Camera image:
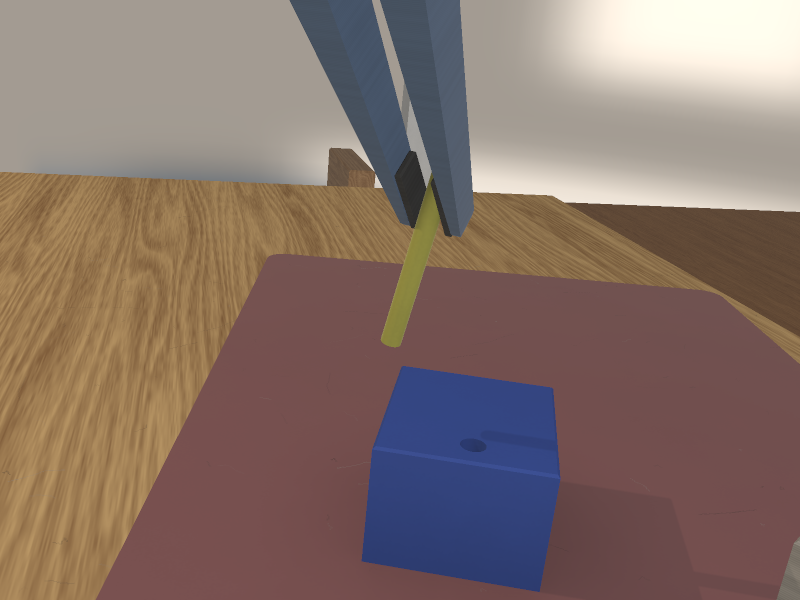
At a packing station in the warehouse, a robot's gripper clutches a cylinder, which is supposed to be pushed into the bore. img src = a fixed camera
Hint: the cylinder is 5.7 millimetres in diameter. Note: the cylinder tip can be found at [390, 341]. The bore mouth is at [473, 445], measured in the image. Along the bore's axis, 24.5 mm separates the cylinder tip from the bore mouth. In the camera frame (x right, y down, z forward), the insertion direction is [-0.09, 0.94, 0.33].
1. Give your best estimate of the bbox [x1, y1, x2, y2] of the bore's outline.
[460, 438, 486, 452]

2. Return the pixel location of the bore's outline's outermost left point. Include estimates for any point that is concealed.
[460, 443]

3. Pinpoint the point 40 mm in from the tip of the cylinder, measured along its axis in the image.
[432, 207]

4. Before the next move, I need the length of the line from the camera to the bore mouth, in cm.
22.7 cm

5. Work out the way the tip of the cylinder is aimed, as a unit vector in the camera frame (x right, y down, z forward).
[-0.27, 0.87, 0.41]

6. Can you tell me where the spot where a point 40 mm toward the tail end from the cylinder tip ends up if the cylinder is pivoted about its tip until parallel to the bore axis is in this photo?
[404, 198]

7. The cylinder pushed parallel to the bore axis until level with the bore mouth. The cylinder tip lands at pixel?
[382, 421]

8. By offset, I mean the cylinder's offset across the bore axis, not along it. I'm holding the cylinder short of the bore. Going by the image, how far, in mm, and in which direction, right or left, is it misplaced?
25.8 mm, left

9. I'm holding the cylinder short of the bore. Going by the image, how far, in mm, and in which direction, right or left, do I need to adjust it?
25.8 mm, right

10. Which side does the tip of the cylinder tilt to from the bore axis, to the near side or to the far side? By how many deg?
Far side, 4°

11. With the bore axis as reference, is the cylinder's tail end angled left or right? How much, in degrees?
Right, 11°

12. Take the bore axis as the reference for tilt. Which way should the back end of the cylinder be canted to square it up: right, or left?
It should be canted left.

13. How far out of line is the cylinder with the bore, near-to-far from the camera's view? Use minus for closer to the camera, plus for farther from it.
+7.0 mm
